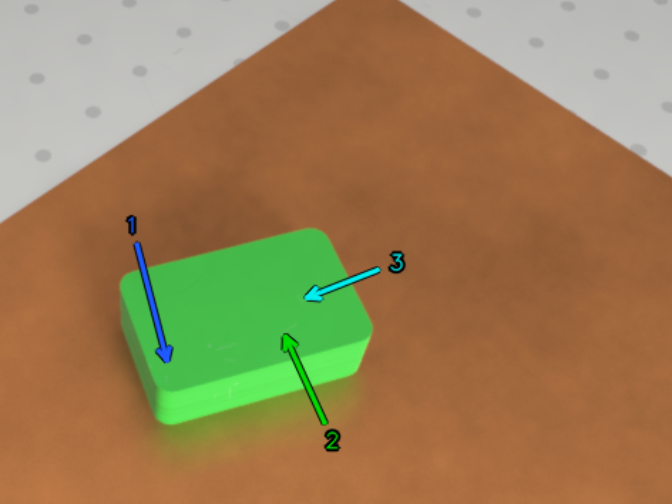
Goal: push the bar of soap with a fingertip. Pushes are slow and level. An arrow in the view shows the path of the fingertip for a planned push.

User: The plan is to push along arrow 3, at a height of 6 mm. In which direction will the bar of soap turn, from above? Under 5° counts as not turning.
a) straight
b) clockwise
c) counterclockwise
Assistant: a
